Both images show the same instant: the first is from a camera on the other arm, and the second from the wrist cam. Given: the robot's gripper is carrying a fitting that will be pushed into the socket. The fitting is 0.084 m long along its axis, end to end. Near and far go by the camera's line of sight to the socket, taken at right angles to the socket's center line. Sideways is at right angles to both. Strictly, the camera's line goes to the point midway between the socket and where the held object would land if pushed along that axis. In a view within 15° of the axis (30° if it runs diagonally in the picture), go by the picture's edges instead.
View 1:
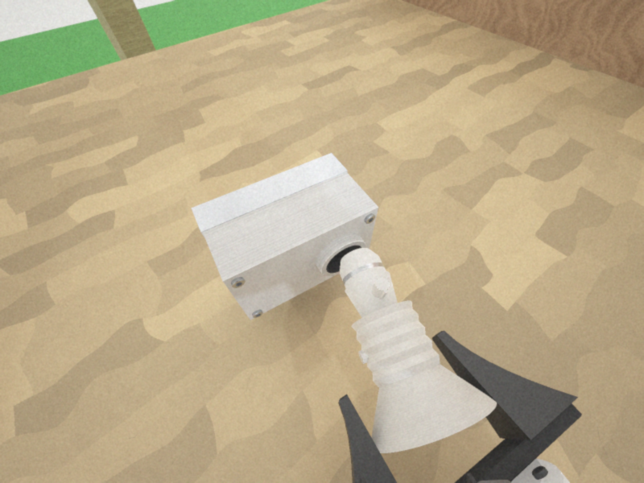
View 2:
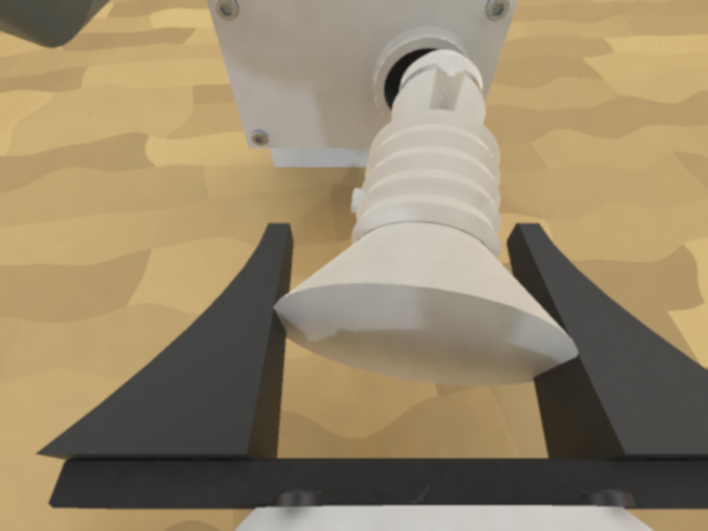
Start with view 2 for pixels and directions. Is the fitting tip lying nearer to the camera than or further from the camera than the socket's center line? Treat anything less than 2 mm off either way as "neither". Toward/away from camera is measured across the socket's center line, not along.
nearer
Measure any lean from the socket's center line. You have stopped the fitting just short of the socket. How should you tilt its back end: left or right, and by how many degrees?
Right, 12°
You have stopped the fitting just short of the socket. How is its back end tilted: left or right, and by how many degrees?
Left, 12°
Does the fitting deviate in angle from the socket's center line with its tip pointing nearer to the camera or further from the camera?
nearer
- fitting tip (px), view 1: (355, 256)
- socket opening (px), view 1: (344, 259)
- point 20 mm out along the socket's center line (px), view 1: (363, 286)
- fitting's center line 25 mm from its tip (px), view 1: (373, 296)
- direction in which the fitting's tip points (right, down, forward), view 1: [-0.33, -0.83, 0.45]
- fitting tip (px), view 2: (441, 78)
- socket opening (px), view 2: (421, 87)
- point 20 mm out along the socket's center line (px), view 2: (429, 126)
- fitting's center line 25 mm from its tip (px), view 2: (434, 136)
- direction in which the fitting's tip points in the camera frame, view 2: [0.18, -0.87, 0.46]
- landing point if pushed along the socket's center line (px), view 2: (439, 71)
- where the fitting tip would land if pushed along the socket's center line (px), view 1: (351, 251)
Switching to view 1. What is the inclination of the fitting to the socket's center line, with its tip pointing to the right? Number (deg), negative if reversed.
12
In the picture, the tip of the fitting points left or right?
right
